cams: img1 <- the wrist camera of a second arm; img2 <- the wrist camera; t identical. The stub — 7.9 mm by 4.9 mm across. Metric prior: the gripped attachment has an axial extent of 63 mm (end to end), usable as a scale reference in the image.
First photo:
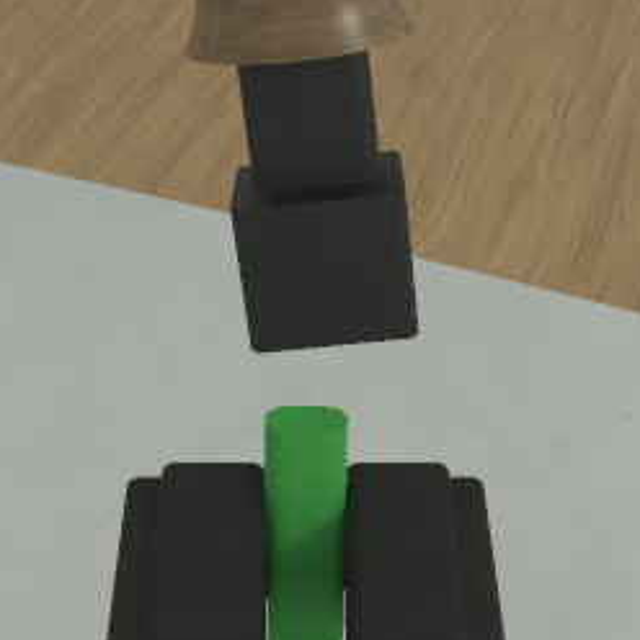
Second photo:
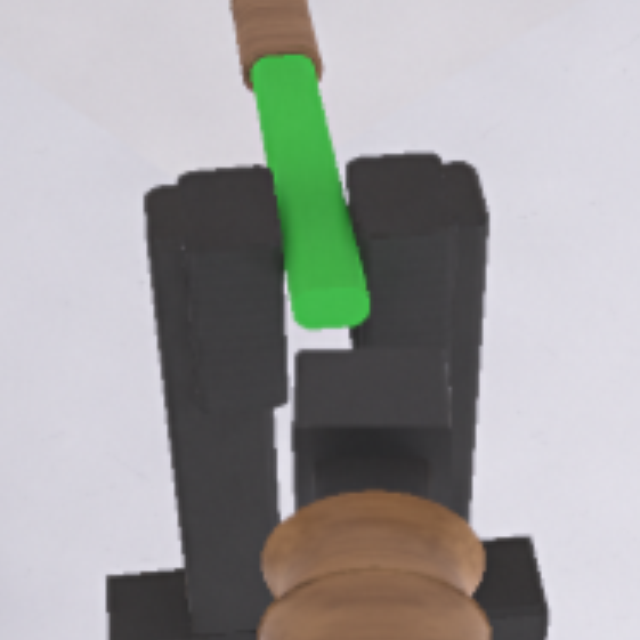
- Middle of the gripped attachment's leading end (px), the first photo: [334, 319]
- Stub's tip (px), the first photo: [306, 419]
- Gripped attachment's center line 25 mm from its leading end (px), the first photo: [301, 46]
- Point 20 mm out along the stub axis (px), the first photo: [306, 225]
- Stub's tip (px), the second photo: [331, 308]
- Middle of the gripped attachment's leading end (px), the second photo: [371, 396]
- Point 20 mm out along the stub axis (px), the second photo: [354, 426]
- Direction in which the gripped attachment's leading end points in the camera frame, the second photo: [0.00, -0.65, 0.76]
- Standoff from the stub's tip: 12.0 mm
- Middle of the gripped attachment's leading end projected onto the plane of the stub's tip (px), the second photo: [356, 327]
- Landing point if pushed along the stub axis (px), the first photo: [332, 433]
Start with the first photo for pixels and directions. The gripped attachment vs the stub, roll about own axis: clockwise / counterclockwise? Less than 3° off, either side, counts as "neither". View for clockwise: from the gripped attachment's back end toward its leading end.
neither
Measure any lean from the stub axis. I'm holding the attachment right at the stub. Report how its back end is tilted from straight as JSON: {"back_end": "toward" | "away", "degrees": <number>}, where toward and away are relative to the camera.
{"back_end": "away", "degrees": 2}
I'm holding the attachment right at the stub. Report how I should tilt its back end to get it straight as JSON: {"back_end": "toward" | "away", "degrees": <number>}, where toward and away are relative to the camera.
{"back_end": "toward", "degrees": 2}
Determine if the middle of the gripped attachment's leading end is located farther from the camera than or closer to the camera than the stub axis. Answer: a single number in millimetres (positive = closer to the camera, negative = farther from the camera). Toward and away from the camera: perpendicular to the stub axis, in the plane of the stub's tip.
+2.6
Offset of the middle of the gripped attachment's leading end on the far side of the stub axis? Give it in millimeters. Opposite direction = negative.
-2.6
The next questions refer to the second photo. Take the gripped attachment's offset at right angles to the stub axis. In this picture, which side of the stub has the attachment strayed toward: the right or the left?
It has strayed toward the right.
